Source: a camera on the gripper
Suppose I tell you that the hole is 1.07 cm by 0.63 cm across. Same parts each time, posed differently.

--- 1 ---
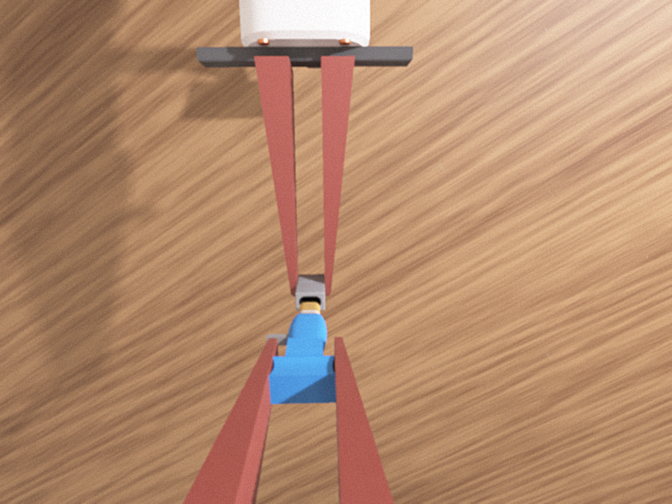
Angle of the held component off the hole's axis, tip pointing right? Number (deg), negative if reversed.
0
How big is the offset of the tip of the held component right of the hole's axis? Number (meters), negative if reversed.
0.0000
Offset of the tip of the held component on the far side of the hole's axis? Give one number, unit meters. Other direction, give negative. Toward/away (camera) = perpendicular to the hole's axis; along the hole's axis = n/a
0.0000
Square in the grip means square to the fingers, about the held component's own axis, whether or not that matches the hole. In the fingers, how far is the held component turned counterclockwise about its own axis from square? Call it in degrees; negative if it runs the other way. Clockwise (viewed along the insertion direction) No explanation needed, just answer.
0
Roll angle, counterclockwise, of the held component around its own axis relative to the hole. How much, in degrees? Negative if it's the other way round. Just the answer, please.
0
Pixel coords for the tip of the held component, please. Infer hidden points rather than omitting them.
[309, 307]
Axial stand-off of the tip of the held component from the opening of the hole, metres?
0.0054 m

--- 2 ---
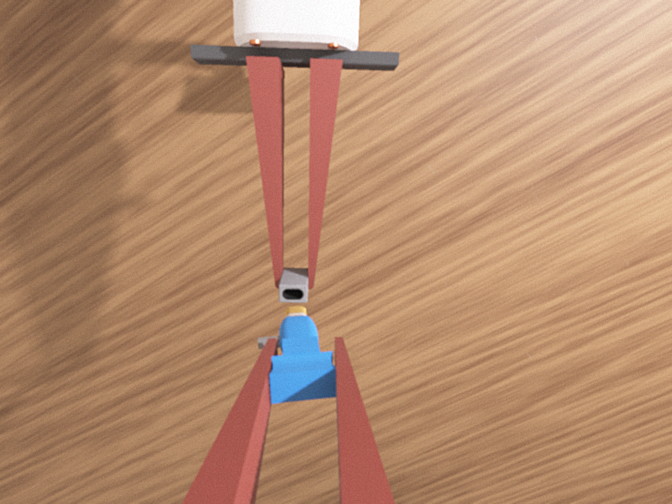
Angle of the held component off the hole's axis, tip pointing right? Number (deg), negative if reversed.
-6
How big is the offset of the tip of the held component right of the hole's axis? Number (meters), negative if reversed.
+0.0024
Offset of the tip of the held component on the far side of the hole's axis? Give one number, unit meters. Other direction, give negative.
+0.0014
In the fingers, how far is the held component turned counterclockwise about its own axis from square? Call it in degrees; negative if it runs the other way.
0
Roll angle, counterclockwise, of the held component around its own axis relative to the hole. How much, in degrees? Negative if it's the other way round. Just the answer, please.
+2
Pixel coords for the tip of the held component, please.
[295, 311]
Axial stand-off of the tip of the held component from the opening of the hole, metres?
0.0143 m

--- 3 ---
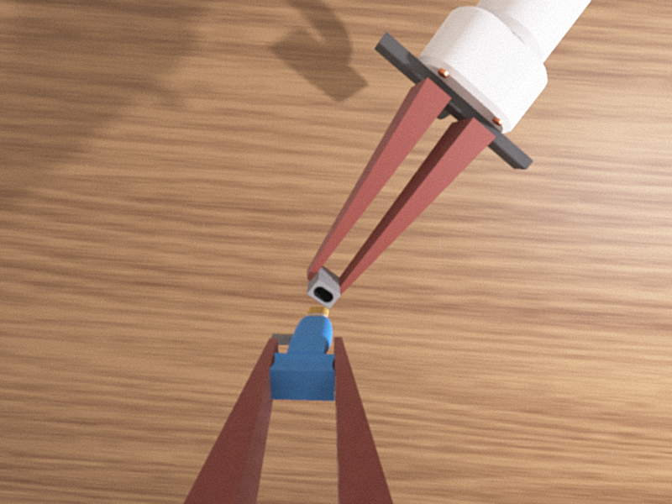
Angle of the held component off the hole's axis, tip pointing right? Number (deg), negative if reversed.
+4
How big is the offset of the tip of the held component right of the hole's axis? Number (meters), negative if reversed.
-0.0022
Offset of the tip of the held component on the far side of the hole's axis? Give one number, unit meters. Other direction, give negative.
+0.0031
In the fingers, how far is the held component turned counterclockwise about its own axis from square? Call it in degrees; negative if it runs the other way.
0
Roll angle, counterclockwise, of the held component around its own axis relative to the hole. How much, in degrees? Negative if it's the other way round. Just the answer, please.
+37
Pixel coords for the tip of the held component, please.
[318, 311]
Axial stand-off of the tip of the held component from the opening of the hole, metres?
0.0115 m

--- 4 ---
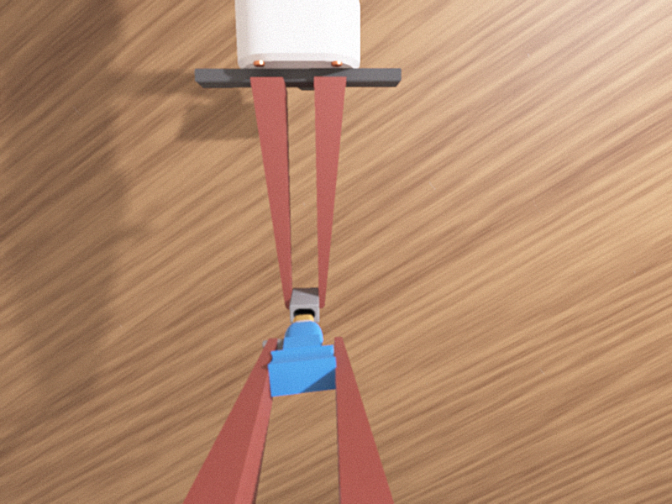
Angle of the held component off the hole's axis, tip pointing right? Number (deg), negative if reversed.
-2
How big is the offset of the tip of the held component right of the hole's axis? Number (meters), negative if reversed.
-0.0003
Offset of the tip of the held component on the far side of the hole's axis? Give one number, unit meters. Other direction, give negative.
0.0000
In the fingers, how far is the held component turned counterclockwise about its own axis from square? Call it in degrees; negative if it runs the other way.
+4
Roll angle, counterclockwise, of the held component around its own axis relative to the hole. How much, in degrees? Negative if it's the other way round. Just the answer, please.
+4
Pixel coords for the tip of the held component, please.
[303, 320]
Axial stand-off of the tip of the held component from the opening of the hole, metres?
0.0064 m
